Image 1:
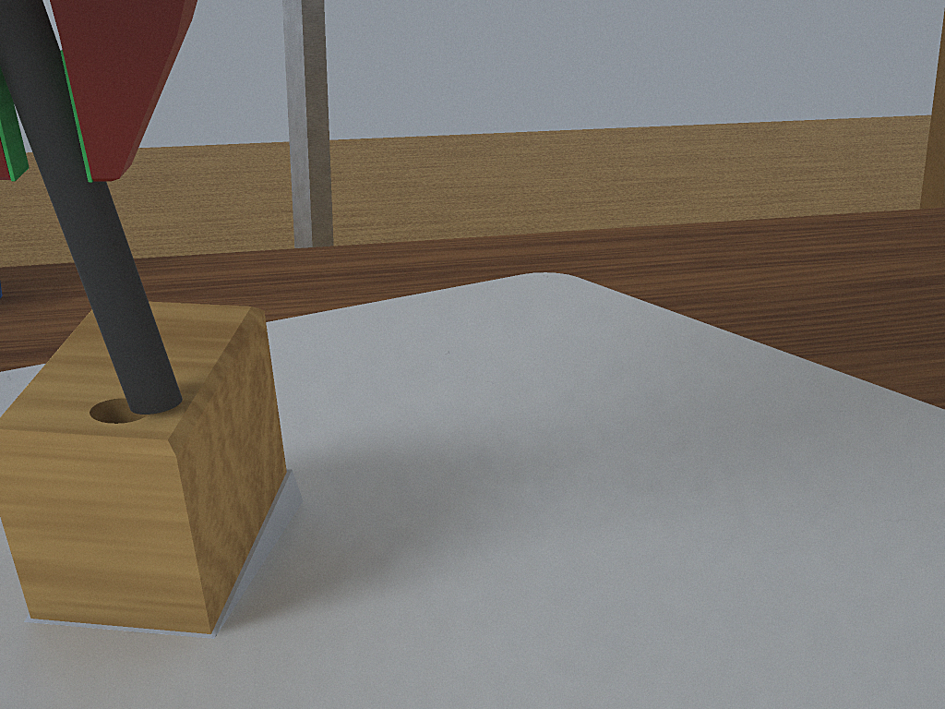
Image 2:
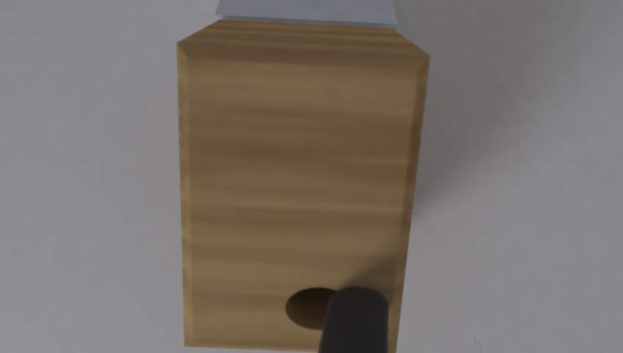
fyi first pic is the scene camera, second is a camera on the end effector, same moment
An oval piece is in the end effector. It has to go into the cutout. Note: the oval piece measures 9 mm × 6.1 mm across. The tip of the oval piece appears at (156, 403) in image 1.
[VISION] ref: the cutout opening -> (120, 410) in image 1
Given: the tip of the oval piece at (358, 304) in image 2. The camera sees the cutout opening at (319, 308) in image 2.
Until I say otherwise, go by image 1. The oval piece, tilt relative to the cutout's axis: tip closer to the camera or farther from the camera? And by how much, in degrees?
Closer, 3 degrees
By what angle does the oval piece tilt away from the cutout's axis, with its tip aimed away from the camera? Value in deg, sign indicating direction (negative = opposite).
-3
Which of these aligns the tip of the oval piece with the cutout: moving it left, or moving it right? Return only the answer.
Left
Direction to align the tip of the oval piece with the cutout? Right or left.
Left
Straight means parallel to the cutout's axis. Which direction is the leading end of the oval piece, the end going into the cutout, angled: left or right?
right
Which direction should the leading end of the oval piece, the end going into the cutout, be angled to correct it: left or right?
left
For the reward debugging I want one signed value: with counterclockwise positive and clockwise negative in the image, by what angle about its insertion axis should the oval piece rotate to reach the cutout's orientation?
-3°
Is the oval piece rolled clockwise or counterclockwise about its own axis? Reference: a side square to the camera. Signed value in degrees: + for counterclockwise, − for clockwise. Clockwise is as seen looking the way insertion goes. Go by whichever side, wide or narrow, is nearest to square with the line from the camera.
-29
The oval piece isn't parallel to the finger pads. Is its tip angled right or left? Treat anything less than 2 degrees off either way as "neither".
Right
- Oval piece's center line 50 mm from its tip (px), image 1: (51, 115)
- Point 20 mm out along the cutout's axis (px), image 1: (96, 304)
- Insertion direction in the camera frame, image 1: [0.03, 0.85, 0.52]
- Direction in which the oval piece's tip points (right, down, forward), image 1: [0.17, 0.85, 0.50]
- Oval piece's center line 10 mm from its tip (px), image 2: (353, 345)
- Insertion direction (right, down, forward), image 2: [0.00, -0.33, 0.94]
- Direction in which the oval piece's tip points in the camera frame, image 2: [0.14, -0.33, 0.93]
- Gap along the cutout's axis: 1 mm
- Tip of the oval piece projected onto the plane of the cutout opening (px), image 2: (358, 302)
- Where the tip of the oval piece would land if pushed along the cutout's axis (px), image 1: (157, 407)
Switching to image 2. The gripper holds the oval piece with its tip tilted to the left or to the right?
The tip is tilted to the right.
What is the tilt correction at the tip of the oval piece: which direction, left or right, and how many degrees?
Left, 8°
